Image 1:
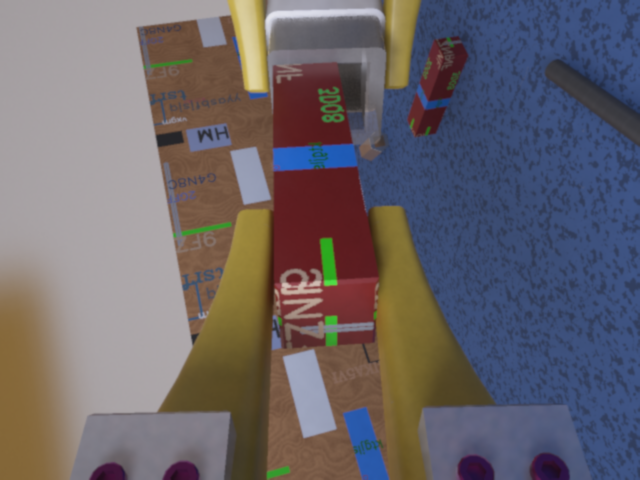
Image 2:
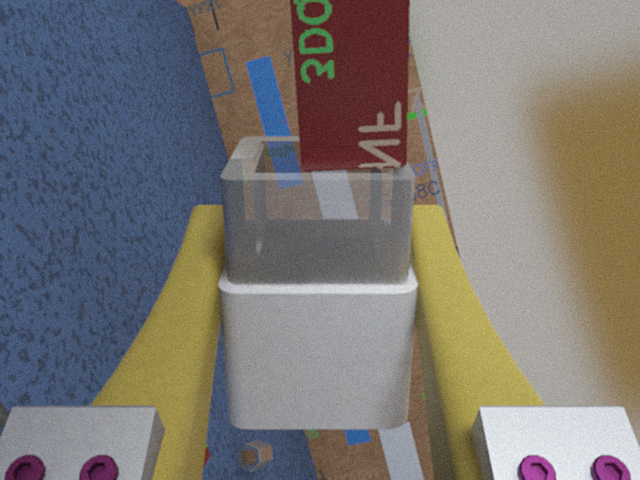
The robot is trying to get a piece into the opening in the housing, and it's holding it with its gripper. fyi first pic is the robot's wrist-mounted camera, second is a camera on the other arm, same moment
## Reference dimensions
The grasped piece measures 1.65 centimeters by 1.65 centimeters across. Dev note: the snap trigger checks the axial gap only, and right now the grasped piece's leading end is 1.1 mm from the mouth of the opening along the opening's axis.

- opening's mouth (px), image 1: x=327, y=100
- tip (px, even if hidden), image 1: x=306, y=92
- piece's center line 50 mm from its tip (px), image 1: x=317, y=211
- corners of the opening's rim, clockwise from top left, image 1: x=286, y=67, x=367, y=64, x=364, y=131, x=291, y=133
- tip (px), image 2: x=351, y=154
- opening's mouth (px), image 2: x=317, y=155
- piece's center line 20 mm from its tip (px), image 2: x=347, y=29
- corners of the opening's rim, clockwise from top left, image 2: x=263, y=141, x=371, y=141, x=383, y=171, x=252, y=171
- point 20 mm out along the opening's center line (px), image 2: x=317, y=34
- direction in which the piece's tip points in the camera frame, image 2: [0.05, 0.89, 0.45]
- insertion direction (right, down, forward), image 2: [0.00, 0.93, 0.38]
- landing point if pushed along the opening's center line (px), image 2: x=351, y=160
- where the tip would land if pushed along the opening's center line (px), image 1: x=306, y=89
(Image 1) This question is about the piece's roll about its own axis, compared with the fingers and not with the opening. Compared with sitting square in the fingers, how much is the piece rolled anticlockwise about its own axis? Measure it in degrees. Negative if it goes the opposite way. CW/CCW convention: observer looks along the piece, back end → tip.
0
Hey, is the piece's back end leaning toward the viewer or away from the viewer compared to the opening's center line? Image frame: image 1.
toward
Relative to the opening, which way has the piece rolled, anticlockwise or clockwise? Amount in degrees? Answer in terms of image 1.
0 degrees
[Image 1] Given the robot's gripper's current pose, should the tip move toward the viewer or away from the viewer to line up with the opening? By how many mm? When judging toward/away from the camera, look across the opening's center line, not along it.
away, 3.5 mm
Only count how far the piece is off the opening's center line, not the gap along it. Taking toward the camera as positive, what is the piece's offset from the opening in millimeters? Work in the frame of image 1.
3.5 mm
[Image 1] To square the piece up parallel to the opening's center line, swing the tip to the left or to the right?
right
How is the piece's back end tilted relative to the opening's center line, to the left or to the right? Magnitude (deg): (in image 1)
right, 3 degrees
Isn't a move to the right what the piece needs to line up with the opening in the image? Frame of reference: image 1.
Yes
